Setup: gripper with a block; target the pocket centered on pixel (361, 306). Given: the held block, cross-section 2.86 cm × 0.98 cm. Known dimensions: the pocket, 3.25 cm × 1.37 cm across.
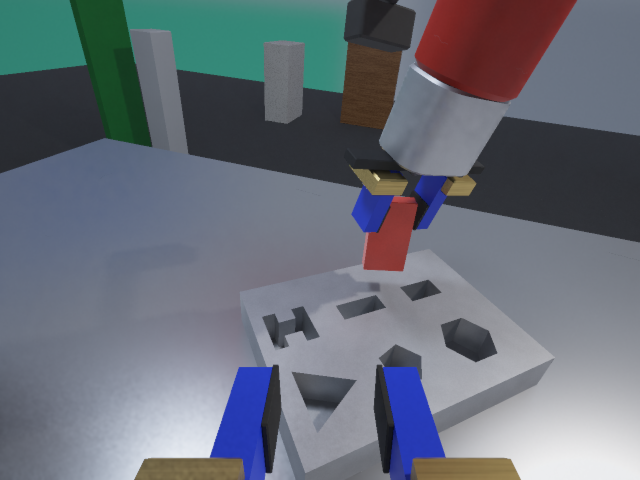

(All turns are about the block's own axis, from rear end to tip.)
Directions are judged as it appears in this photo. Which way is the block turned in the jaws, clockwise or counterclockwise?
Clockwise
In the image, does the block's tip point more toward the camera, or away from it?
Away
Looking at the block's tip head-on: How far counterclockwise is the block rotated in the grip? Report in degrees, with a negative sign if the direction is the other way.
26
